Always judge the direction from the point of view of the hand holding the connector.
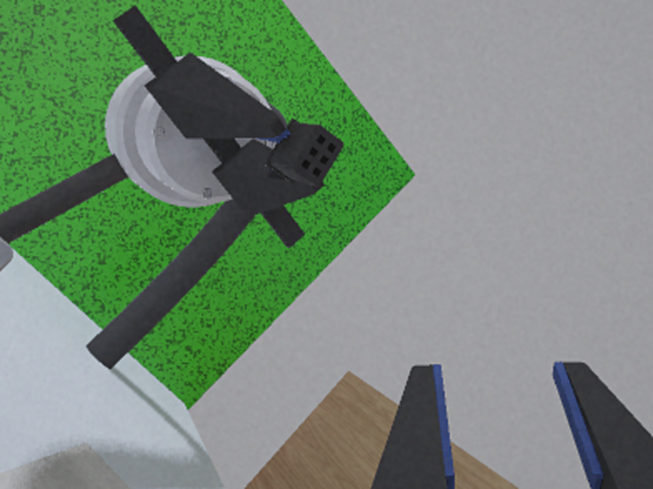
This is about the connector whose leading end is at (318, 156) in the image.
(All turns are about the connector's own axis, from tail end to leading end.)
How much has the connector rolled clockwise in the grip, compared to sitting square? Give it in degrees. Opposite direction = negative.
19
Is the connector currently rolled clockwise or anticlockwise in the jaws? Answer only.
clockwise
